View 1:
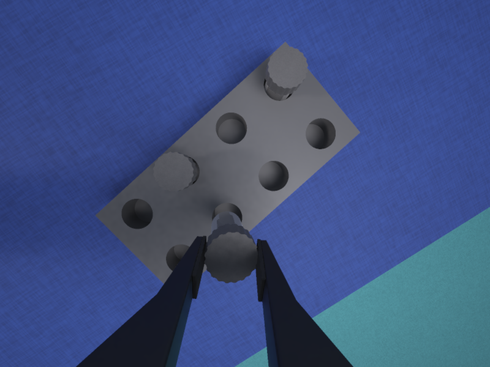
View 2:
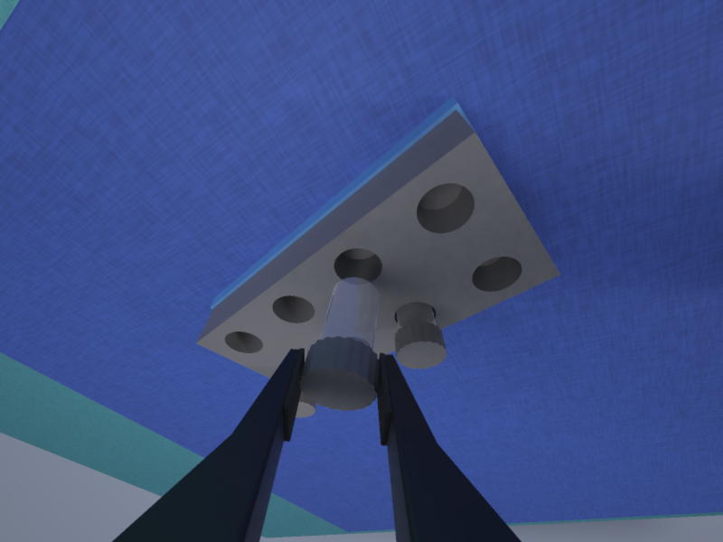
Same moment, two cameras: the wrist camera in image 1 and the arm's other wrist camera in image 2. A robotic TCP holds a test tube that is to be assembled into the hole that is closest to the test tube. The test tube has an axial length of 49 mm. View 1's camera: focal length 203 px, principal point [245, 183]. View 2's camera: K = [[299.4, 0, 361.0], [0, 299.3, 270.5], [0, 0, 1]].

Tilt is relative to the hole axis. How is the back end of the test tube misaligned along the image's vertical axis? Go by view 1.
Tilted down

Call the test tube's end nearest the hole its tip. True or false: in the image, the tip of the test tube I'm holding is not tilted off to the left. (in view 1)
False

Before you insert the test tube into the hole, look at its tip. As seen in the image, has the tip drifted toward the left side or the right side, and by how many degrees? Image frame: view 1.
The left side, 6 degrees
